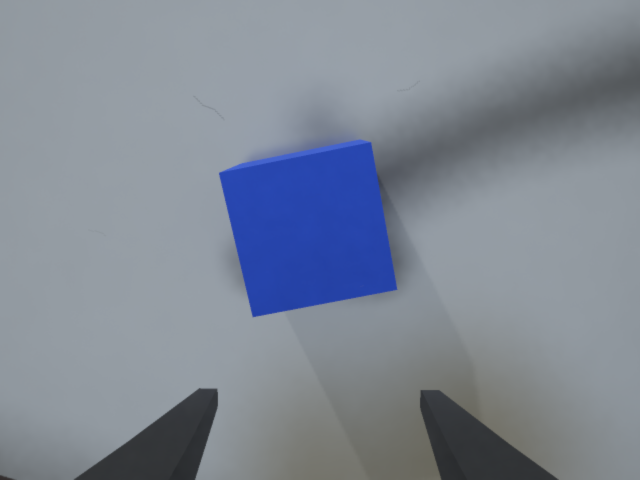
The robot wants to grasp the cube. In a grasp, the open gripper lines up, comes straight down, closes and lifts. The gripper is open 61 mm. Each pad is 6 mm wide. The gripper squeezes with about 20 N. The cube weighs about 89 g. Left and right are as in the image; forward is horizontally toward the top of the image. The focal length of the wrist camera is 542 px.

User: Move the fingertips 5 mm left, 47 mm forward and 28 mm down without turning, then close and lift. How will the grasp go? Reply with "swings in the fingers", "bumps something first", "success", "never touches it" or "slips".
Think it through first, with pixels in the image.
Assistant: Open fingertips: (212, 227) and (394, 228)
Their height above the table: 30 mm
Way in: clear.
The fingers overlap it by 16 mm from their tips.
Width at the pads: 48 mm
Once gripped, the pads press on it about 10° from head-on.
Weight: about 89 g
Center of mass: (311, 220), 1 mm horizontally from the middle of where it's gripped
The pads can hold that.
Answer: success

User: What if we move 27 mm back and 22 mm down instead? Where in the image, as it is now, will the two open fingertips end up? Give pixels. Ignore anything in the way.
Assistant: (232, 437) and (406, 438)

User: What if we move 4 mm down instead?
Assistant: (220, 390) and (418, 391)

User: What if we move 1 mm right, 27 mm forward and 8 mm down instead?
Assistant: (224, 303) and (423, 305)

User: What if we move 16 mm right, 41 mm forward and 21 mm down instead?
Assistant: (274, 248) and (461, 250)

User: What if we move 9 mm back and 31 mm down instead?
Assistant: (234, 378) and (403, 379)

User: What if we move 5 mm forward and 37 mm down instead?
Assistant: (236, 333) and (402, 335)
